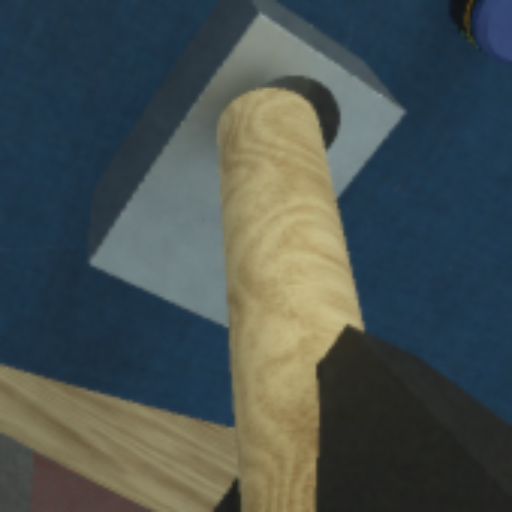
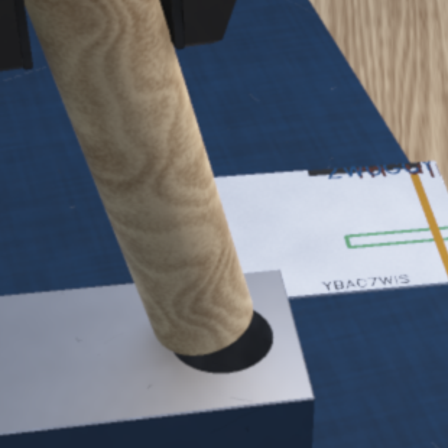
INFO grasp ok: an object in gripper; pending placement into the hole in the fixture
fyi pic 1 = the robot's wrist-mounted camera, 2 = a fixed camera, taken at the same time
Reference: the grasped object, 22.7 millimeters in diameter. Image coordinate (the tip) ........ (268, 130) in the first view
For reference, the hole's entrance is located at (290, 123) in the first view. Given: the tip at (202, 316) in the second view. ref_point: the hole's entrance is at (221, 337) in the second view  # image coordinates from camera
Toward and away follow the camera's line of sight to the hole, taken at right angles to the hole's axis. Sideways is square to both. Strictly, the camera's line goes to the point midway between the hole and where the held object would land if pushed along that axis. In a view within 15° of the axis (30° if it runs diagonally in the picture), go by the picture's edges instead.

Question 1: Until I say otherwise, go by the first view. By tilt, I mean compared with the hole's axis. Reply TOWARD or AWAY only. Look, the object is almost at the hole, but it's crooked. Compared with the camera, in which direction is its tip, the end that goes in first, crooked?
TOWARD

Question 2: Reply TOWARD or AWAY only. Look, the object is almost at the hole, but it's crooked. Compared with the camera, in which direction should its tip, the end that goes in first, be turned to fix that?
AWAY

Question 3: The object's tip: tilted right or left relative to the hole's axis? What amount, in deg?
Right, 9°

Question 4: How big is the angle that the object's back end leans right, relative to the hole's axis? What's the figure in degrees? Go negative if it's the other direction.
-9

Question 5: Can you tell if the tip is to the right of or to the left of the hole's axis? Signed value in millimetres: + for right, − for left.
-5

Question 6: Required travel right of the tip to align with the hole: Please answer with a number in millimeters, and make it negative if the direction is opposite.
5
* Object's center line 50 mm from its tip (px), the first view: (292, 305)
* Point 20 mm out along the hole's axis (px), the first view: (310, 163)
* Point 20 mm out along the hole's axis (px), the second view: (220, 268)
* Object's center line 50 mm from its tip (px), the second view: (143, 147)
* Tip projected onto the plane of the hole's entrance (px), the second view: (203, 325)
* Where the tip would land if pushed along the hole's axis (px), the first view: (266, 125)
